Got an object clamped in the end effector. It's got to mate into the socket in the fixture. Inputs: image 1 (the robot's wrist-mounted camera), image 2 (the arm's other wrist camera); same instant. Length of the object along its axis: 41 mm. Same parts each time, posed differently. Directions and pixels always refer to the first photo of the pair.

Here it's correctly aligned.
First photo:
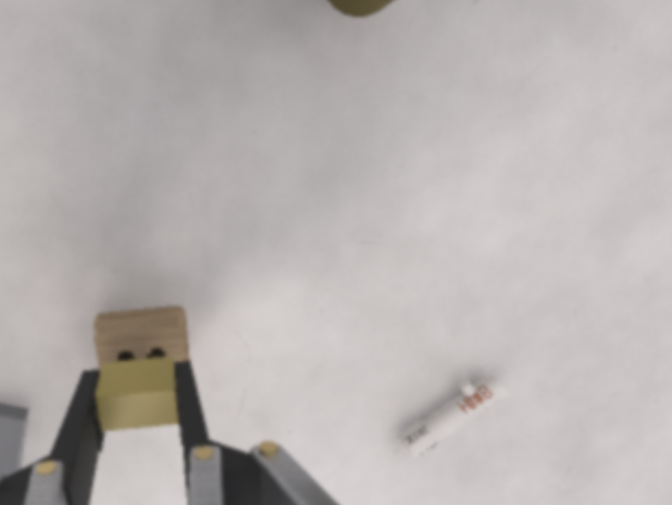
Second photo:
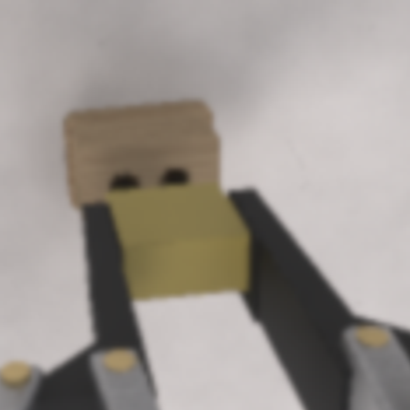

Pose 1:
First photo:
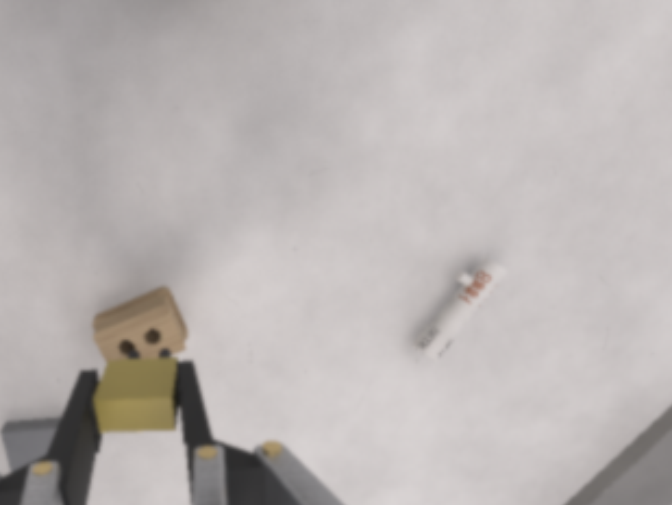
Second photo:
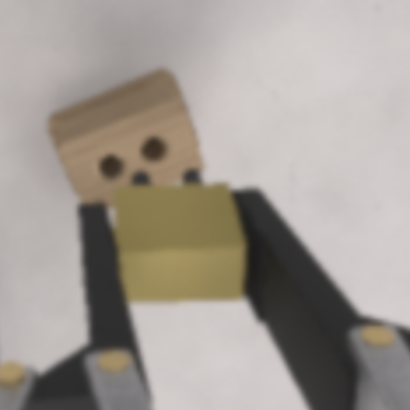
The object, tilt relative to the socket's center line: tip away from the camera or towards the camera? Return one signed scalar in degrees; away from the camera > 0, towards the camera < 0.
-7
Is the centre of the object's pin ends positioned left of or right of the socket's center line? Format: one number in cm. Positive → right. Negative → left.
0.4
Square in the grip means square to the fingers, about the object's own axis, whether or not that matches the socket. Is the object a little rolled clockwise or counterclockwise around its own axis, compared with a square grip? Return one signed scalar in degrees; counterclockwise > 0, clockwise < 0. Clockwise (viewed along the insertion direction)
0
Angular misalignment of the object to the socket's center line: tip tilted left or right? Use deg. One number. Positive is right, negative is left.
5
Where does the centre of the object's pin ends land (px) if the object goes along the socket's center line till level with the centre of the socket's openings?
[150, 334]

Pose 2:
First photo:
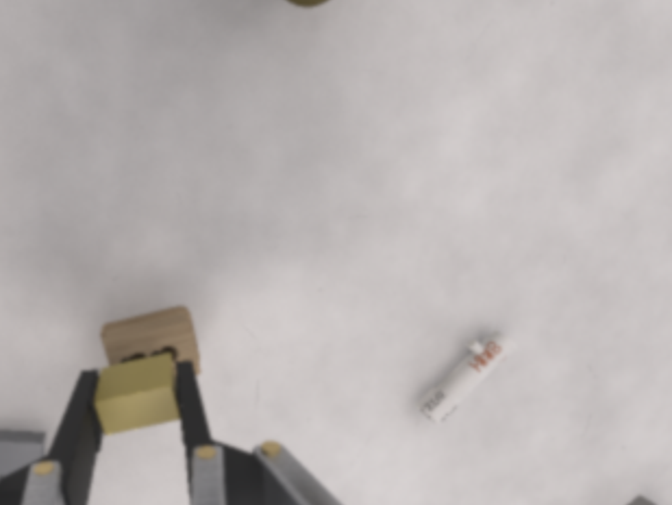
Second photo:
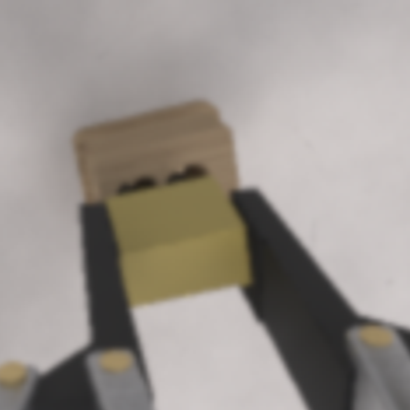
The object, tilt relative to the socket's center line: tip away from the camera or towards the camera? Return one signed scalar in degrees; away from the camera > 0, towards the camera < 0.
-5
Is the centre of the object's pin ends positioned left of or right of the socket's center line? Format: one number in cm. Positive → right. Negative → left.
-0.5
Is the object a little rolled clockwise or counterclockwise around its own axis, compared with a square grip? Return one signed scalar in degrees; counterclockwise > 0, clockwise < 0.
8
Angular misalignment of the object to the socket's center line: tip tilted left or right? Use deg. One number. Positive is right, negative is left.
5
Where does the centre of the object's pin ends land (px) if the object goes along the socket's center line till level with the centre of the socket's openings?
[141, 358]

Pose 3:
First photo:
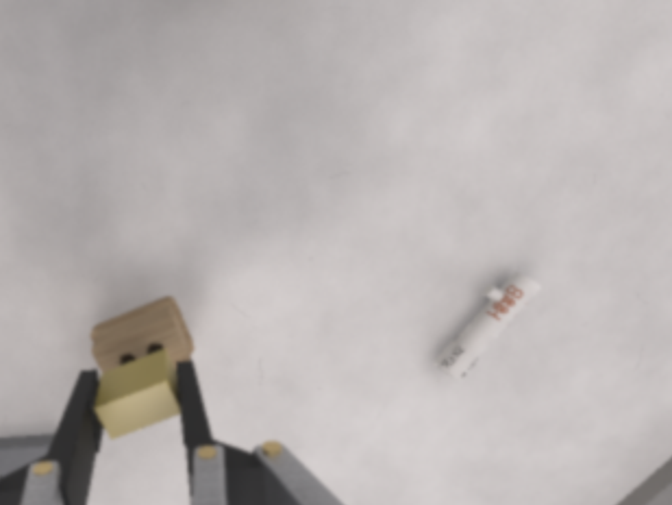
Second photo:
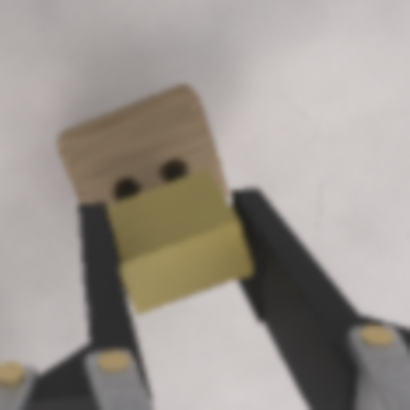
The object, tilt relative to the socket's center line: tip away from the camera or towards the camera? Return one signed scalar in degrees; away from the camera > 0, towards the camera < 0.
0
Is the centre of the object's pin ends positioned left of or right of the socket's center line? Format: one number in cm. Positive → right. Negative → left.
0.0
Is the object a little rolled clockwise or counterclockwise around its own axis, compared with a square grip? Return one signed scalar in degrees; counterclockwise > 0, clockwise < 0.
17
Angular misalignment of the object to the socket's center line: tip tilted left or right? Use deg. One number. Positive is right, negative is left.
0
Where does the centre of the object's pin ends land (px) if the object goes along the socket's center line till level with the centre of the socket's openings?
[142, 357]

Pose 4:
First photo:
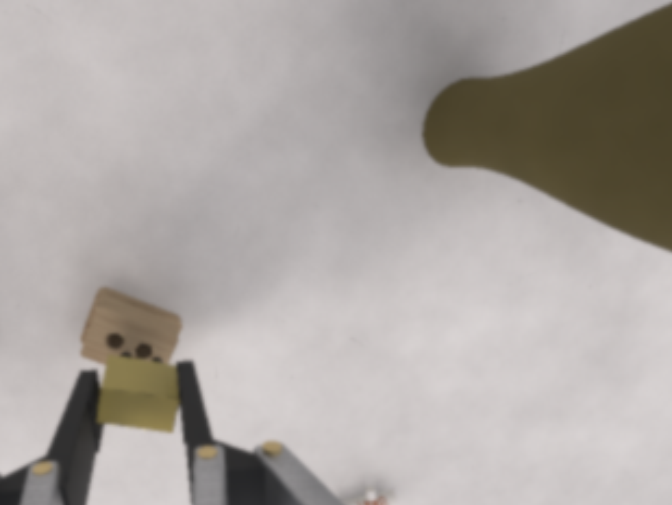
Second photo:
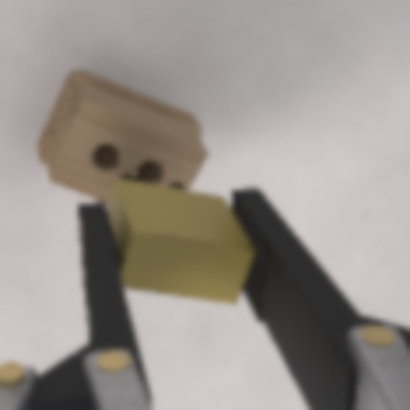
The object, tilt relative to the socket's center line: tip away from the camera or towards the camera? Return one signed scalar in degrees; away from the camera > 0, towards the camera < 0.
0
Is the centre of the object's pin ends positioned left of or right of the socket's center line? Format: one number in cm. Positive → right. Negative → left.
0.5
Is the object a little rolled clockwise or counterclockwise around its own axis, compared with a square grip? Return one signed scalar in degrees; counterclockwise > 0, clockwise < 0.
-16
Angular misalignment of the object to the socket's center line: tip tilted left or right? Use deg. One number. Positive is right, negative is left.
0
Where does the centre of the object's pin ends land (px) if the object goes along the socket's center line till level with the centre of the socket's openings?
[141, 353]
